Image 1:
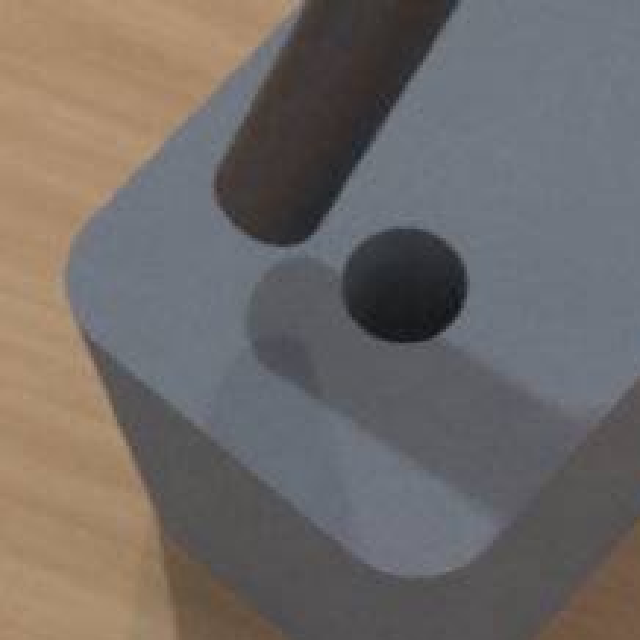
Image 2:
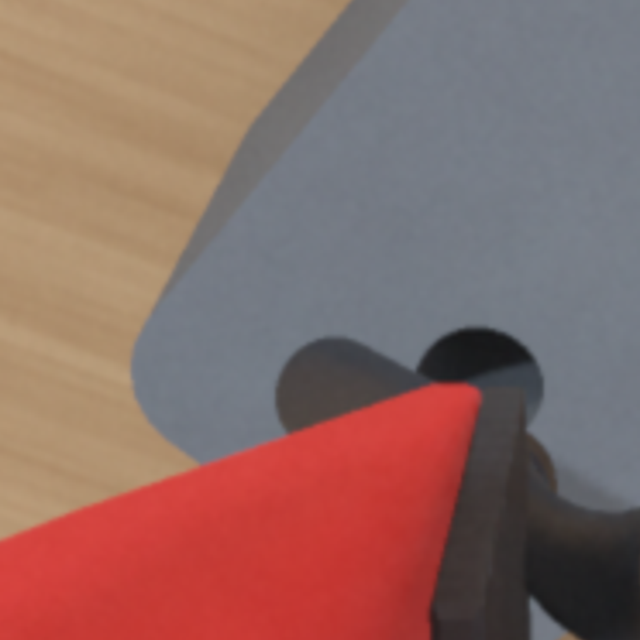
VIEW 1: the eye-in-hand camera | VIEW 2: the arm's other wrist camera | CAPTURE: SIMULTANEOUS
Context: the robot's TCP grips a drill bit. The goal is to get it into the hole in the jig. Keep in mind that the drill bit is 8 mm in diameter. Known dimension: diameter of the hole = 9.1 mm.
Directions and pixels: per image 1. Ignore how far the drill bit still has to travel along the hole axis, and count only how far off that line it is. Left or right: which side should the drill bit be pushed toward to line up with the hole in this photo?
right
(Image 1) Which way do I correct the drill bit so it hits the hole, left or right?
right
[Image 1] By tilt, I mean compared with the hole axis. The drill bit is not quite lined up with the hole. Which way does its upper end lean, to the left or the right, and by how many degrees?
To the right, 25°
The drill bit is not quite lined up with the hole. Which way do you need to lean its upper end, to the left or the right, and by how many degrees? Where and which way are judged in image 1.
To the left, 25°
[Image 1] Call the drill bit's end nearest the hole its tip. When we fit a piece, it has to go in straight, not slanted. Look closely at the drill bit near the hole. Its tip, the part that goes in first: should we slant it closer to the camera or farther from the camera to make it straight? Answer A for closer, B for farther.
B
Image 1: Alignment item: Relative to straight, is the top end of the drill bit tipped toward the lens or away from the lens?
The top end is tipped 9° away from the lens.
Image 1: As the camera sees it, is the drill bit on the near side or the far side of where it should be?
the far side
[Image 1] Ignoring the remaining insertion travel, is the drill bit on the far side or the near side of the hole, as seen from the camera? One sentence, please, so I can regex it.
It is on the far side.
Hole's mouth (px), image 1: x=404, y=285
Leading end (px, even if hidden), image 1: x=265, y=203
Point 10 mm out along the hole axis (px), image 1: x=401, y=221
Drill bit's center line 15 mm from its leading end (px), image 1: x=345, y=64
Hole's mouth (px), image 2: x=479, y=386
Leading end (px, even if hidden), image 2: x=329, y=393
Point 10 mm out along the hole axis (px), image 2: x=468, y=444
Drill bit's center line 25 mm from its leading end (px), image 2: x=452, y=468
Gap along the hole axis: 7.4 mm
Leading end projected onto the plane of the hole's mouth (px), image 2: x=342, y=352
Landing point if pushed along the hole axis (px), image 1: x=273, y=251
